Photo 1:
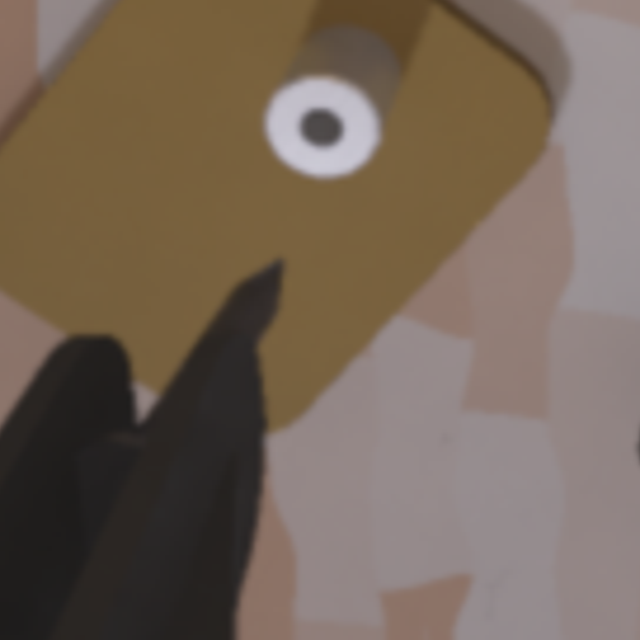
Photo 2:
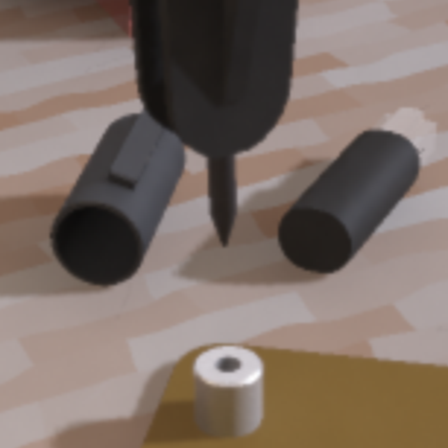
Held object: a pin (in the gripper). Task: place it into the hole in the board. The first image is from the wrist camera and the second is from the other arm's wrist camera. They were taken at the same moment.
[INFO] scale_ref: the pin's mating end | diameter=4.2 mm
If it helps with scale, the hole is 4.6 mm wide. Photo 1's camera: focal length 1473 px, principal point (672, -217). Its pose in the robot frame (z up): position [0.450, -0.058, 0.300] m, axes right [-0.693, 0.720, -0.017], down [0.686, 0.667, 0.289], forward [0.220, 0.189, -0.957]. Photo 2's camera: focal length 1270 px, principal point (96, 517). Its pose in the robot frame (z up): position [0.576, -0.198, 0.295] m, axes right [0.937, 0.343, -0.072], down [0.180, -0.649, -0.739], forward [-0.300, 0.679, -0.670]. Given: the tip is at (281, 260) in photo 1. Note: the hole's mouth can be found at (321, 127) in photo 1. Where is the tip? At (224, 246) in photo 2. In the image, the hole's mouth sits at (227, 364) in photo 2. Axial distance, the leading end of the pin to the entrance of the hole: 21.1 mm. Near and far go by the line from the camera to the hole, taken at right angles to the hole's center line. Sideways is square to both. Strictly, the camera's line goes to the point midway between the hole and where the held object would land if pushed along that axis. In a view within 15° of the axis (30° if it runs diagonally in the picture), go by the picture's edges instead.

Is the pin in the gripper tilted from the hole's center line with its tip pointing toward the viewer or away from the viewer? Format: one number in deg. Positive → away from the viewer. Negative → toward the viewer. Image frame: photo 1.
2
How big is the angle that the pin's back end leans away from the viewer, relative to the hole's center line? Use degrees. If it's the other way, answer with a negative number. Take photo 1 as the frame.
-2
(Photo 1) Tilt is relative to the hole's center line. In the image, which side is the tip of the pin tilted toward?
Right
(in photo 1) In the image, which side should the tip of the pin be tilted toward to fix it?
Left
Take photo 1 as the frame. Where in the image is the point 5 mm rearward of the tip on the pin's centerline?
(260, 293)
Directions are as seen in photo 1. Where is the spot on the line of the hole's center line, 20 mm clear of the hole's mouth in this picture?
(264, 248)
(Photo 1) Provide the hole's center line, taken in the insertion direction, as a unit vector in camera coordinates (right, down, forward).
[0.02, -0.29, 0.96]
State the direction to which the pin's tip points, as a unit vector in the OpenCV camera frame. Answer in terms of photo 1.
[0.09, -0.22, 0.97]
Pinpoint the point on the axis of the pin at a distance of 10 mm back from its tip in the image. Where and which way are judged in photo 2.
(222, 191)
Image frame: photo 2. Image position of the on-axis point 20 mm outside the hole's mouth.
(227, 258)
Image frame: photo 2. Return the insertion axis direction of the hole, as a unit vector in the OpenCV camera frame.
[0.07, 0.74, 0.67]
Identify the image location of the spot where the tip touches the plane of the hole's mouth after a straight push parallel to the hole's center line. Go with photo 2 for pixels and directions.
(225, 358)
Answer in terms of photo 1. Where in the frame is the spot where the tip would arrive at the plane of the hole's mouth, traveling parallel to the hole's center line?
(339, 132)
